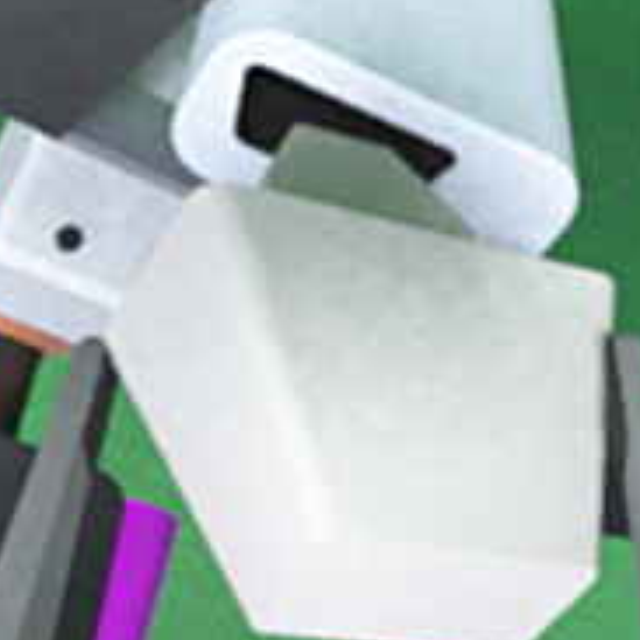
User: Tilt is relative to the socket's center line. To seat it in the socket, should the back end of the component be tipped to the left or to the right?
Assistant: left
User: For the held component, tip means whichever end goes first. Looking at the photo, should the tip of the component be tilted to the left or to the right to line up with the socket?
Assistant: To the right.
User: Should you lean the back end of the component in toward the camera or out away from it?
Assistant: toward
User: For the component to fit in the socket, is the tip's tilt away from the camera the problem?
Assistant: No
